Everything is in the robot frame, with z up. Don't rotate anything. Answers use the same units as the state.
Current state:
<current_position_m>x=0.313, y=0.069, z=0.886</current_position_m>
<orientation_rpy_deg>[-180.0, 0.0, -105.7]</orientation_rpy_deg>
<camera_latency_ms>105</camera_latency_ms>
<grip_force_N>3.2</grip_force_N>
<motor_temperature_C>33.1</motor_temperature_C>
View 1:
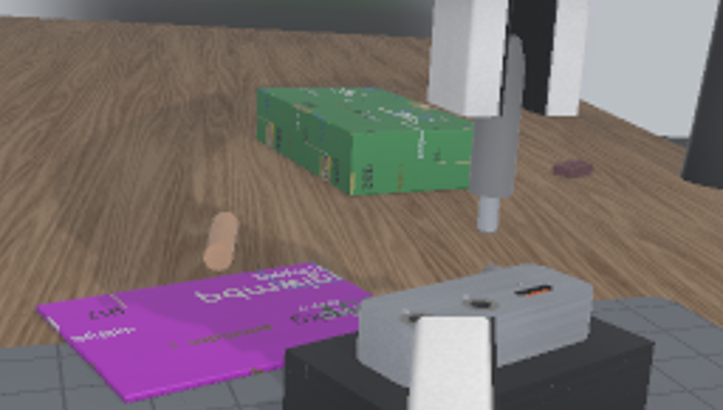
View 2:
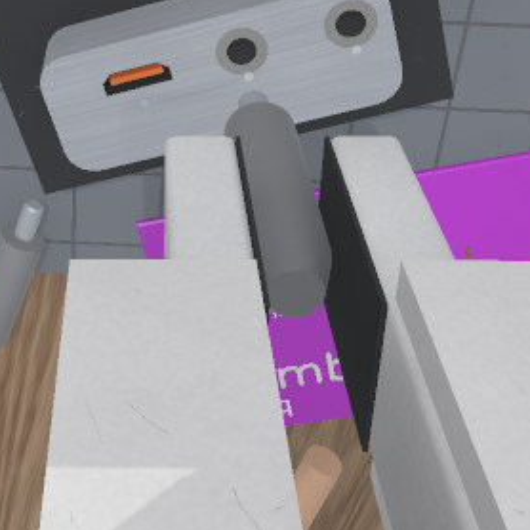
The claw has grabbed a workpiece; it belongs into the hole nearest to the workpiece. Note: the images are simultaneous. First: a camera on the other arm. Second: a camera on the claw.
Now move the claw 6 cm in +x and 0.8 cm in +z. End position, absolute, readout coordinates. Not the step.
x=0.373, y=0.069, z=0.894
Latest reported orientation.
[-180.0, 0.0, -105.7]
